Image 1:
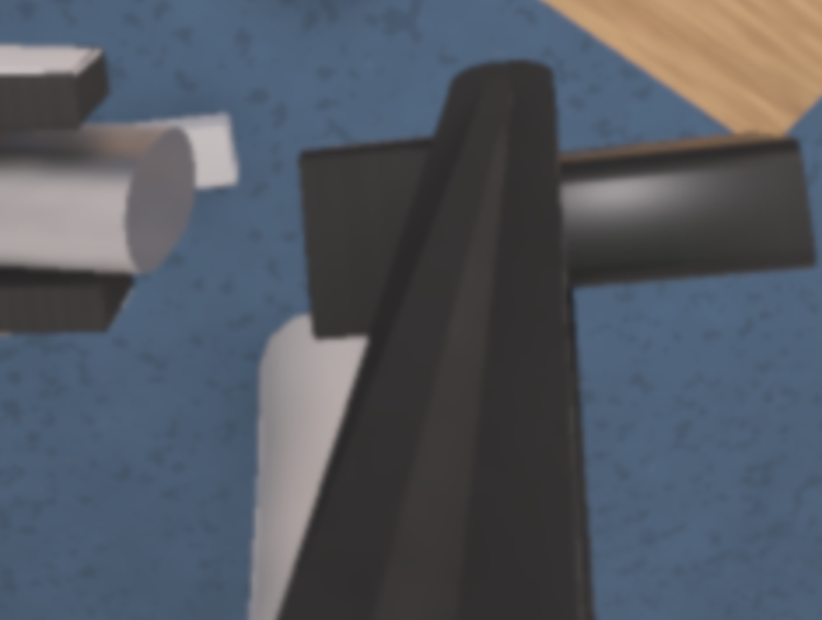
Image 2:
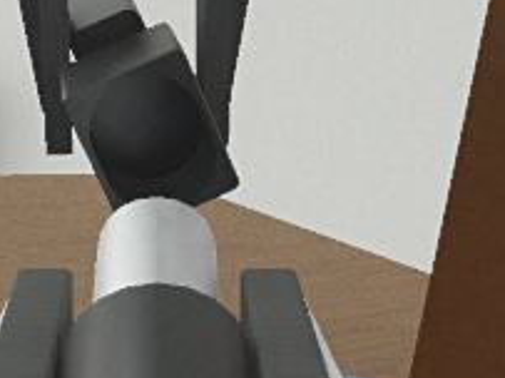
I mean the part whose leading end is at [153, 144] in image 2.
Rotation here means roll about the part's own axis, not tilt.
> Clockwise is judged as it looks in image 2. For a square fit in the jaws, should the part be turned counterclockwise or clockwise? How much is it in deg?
clockwise, 23°

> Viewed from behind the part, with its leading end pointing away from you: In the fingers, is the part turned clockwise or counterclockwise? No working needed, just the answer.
clockwise

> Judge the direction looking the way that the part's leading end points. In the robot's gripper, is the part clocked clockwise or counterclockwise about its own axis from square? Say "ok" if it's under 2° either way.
clockwise
